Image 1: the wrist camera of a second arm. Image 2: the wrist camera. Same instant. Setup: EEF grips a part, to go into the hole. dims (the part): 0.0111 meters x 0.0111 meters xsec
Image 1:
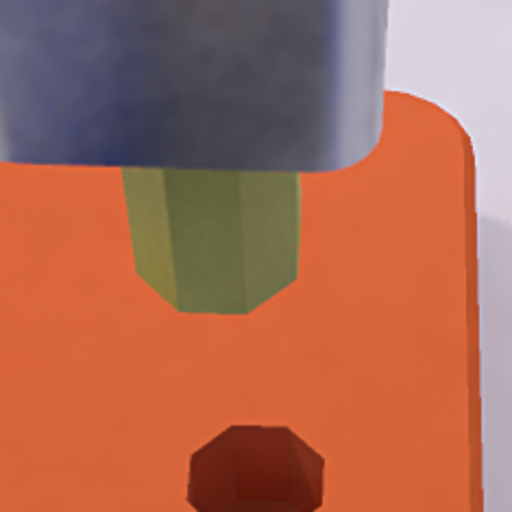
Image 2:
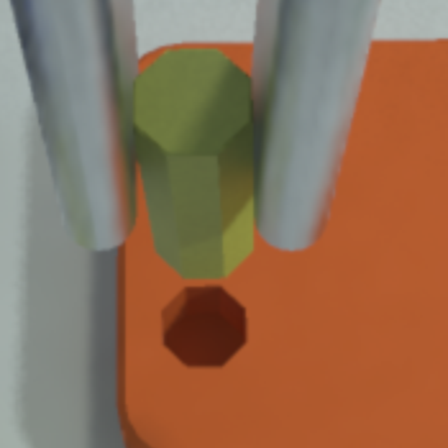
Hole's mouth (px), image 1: x=255, y=479
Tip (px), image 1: x=219, y=253
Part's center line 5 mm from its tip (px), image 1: x=215, y=203
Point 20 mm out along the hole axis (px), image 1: x=248, y=323
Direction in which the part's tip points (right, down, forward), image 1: [0.03, 0.47, 0.88]
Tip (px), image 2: x=204, y=234
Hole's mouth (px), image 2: x=204, y=326
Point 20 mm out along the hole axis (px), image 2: x=205, y=272
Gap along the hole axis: 27 mm
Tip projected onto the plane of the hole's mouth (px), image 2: x=202, y=313
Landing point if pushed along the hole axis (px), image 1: x=234, y=480
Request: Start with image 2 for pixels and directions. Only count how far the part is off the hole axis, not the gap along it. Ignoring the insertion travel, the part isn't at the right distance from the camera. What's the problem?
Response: It's too far from the camera.
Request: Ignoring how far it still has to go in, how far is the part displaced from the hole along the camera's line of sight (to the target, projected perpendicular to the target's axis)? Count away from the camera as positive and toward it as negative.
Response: +2 mm
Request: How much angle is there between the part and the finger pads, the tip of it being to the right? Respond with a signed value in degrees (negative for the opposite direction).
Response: 2
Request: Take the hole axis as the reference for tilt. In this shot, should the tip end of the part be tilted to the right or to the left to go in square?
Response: It should be tilted to the left.
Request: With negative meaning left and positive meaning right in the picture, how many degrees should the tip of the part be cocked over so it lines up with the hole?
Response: -2°
